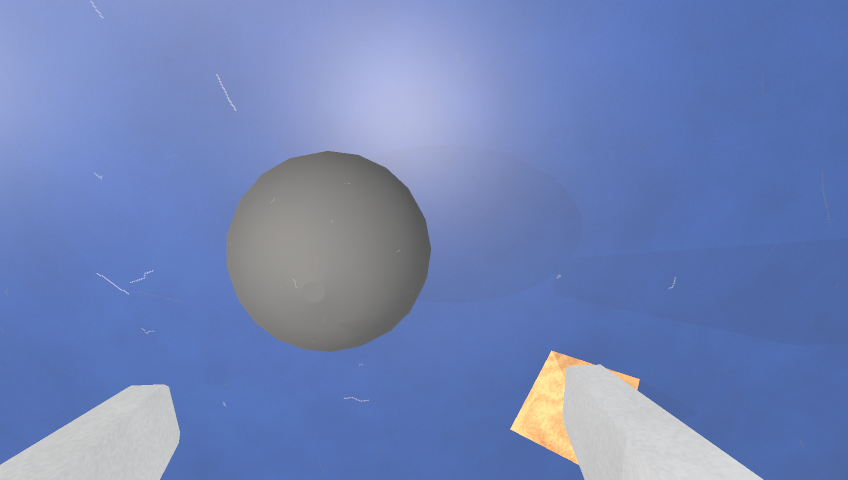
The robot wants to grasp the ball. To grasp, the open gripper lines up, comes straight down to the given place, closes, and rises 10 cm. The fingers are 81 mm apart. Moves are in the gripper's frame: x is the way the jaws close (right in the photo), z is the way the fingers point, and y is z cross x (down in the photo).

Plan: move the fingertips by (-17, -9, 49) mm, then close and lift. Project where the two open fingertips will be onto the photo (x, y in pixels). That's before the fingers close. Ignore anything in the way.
(190, 278) and (457, 267)

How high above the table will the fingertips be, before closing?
37 mm

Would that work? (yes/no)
yes

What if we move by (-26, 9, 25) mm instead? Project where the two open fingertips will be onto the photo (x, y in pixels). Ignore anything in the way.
(128, 377) and (435, 364)

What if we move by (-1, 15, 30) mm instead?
(234, 382) and (521, 369)
